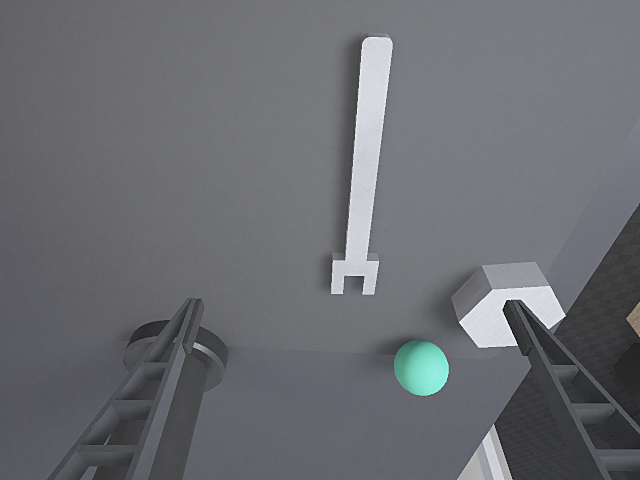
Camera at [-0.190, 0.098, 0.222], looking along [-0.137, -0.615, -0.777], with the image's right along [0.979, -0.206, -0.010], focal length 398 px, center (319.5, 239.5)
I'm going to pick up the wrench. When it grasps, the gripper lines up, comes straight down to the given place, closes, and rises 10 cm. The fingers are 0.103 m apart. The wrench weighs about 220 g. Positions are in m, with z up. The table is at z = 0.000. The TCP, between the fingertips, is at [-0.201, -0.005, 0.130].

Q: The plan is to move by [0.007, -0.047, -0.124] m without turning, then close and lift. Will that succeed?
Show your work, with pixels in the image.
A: Open fingertips: [285, 207] and [443, 207]
Their height above the table: 0.006 m
Way in: clear.
The fingers overlap it by 0.003 m from their tips.
Width at the pads: 0.014 m
Once gripped, the pads press on it head-on.
Weight: about 220 g
Center of mass: [360, 202], 0.004 m horizontally from the middle of where it's gripped
The pads can hold that.
Answer: Yes.

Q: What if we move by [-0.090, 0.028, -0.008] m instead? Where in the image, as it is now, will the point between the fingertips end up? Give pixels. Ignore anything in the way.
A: [84, 266]

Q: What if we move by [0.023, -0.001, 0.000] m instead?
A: [422, 297]

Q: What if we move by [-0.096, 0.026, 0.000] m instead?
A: [58, 289]
